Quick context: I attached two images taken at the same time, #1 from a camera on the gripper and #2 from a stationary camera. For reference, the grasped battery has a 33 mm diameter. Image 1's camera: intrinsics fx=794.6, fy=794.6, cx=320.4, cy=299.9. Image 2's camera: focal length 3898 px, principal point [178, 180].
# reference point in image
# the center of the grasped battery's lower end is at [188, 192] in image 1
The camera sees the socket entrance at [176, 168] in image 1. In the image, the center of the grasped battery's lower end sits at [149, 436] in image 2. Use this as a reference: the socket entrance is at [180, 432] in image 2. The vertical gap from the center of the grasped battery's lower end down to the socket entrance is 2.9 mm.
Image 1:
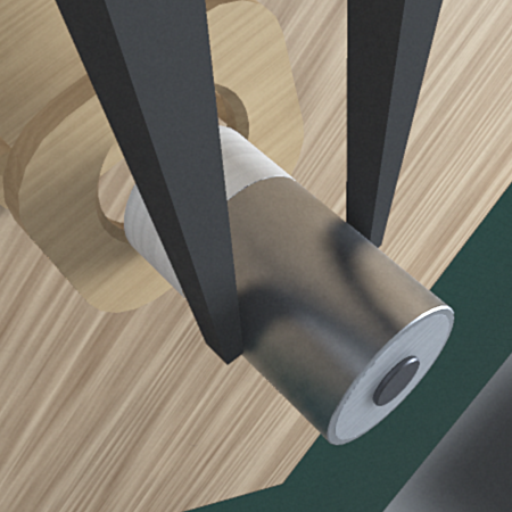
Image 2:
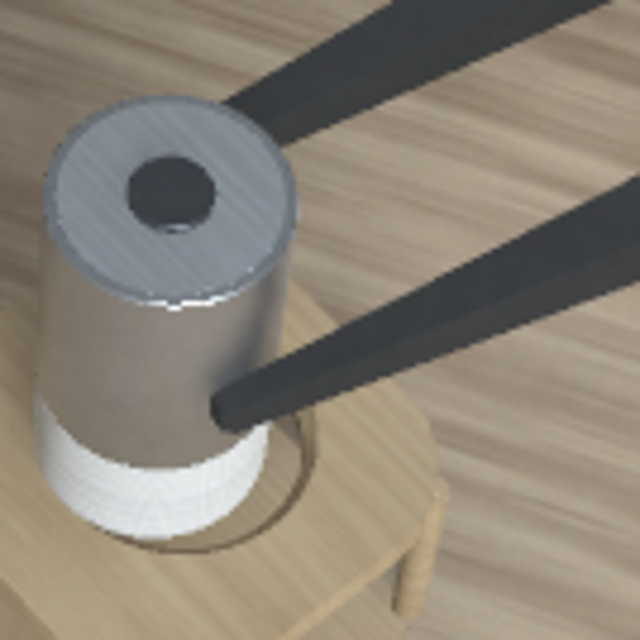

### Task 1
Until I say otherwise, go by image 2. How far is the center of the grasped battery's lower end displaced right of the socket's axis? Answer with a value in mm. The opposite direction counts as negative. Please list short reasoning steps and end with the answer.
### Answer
Tip at [149, 436], socket at [180, 432]
Gap along the axis ≈ 2.9 mm
Pushed straight in, it lands at [148, 446]
Its miss has a component of 30.1 px left
Scale that way ≈ 7.02 px/mm
Offset = 30.1 / 7.02 = 4.3 mm
So: -4.3
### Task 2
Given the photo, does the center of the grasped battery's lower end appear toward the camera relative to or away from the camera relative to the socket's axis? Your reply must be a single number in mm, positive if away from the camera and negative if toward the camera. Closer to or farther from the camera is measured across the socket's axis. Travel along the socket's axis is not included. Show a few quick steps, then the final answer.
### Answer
Image 2: tip at [149, 436], socket at [180, 432]
Image 1: tip at [188, 192], socket at [176, 168]
Let g be the gap along the axis, d the offset away from image 2's camera, and s the offset to the right in image 2
s ≈ -4.3 mm
In image 2 it looks -0.9 mm out along the axis: 0.51 g + 0.86 d + 0.01 s = -0.9
In image 1 it looks 5.1 mm out along the axis: 0.8 g - 0.52 d - 0.3 s = 5.1
Solving: g = 3.0 mm, d = -2.8 mm
So: -2.8
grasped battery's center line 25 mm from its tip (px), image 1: [264, 262]
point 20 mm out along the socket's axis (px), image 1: [238, 222]
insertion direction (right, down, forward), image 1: [-0.68, -0.61, 0.40]
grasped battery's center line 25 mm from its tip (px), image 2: [157, 343]
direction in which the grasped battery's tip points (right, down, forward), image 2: [-0.05, 0.56, 0.83]
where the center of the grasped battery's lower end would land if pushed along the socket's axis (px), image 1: [179, 184]
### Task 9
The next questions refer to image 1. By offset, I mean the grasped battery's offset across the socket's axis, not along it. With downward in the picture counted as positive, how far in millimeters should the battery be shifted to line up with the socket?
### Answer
-2.3 mm
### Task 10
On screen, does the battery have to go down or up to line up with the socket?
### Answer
Up
